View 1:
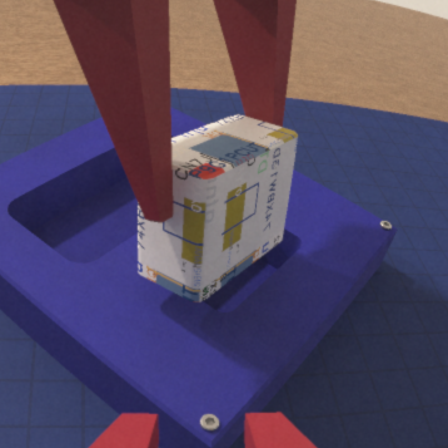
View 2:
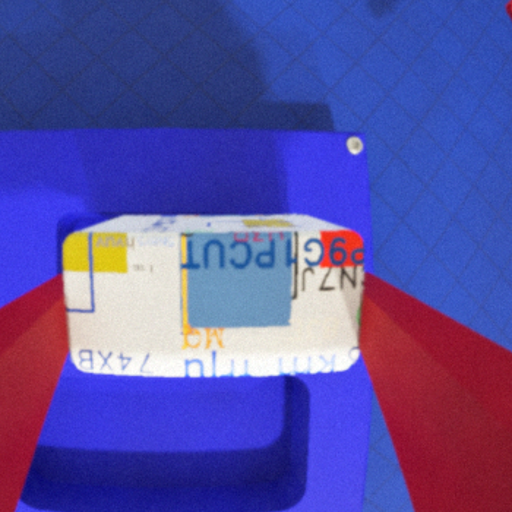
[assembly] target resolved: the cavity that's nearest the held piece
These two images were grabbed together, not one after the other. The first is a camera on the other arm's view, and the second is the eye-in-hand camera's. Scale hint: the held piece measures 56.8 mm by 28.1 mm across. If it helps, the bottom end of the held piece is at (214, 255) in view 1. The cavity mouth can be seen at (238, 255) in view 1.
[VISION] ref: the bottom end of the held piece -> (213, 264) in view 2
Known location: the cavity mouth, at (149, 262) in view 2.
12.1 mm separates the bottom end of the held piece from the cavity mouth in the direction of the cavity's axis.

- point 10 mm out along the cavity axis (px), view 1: (243, 237)
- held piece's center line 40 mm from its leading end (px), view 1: (223, 154)
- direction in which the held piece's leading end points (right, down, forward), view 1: [-0.05, 0.79, 0.61]
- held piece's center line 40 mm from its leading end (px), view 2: (213, 301)
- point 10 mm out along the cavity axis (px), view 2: (147, 262)
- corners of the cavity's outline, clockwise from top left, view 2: (57, 211), (245, 211), (247, 311), (56, 310)
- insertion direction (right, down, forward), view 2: [-0.07, 0.18, 0.98]
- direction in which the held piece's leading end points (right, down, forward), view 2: [0.01, 0.01, 1.00]
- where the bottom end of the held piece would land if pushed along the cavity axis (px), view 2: (210, 263)
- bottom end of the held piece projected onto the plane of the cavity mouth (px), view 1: (209, 278)
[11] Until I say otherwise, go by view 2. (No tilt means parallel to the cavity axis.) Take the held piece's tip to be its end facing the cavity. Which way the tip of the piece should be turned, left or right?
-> It should be turned to the left.
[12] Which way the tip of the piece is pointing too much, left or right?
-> It points too much to the right.
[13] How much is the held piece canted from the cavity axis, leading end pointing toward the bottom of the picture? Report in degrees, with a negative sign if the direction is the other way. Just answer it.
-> -10
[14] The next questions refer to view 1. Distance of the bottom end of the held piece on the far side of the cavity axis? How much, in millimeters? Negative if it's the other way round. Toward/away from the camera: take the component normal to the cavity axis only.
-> -16.5
